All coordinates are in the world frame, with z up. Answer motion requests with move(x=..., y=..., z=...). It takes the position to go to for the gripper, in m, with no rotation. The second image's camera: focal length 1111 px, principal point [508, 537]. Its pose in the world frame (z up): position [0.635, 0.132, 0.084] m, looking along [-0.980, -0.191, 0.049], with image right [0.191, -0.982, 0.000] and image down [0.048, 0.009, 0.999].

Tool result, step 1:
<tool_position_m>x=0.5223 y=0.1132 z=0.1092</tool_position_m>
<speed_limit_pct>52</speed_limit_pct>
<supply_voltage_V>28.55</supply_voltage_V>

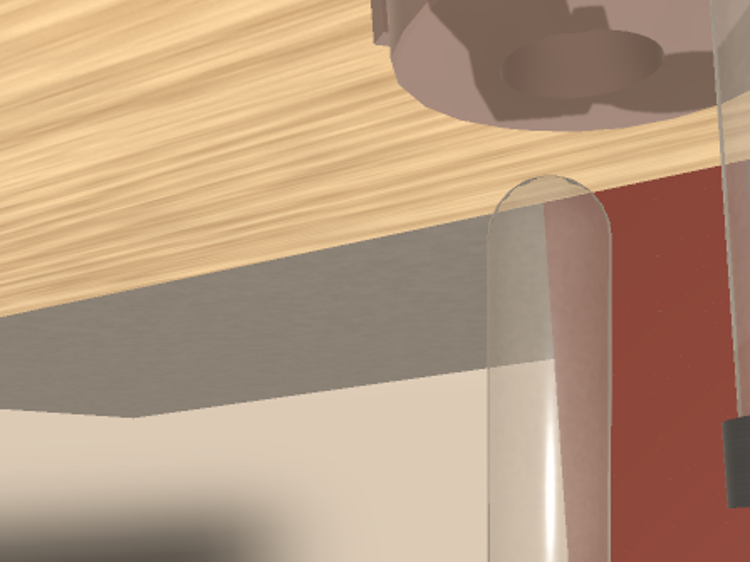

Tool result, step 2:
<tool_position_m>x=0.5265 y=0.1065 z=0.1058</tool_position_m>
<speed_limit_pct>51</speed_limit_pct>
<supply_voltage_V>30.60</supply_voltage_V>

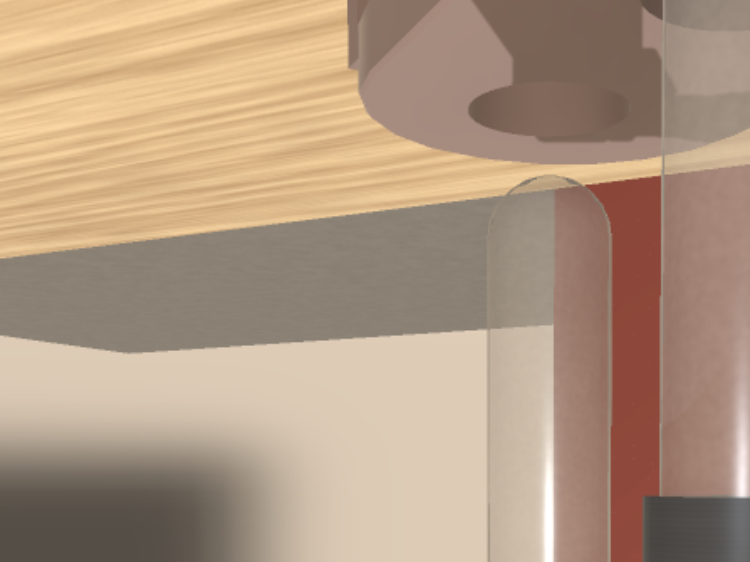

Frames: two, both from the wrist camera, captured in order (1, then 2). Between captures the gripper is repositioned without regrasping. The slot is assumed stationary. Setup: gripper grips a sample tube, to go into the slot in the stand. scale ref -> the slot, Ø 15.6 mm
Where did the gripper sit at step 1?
x=0.5223 y=0.1132 z=0.1092
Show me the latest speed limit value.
51%
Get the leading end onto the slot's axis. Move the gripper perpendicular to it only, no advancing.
move(x=0.5272, y=0.1067, z=0.1058)
